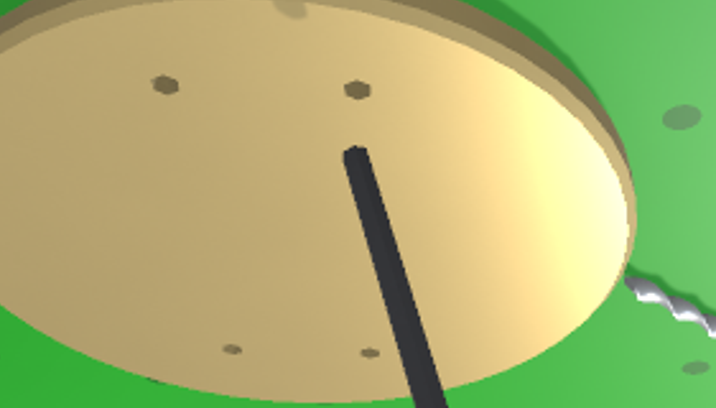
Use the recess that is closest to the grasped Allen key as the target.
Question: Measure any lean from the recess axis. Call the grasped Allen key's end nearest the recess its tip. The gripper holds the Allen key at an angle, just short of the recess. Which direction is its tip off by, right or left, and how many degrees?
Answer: Left, 17 degrees
